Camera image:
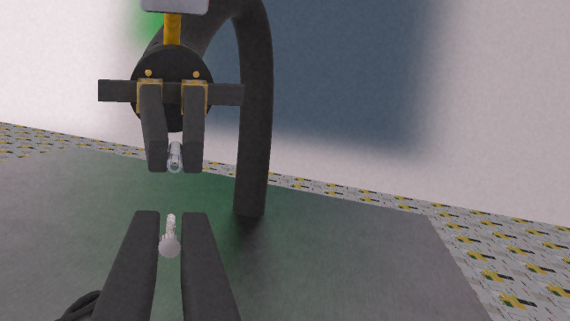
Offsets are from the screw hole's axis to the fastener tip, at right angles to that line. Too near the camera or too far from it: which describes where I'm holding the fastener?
Too far from it.
